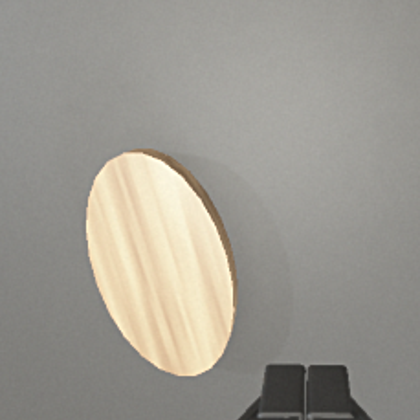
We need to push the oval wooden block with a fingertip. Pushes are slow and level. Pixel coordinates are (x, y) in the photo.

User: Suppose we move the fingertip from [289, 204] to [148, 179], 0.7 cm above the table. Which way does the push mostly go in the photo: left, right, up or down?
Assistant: left

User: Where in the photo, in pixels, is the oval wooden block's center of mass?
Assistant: [165, 264]

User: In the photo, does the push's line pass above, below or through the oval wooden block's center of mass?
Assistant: Above it

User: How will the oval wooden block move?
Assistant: It slides, and turns counterclockwise by about 30° (seen from above).
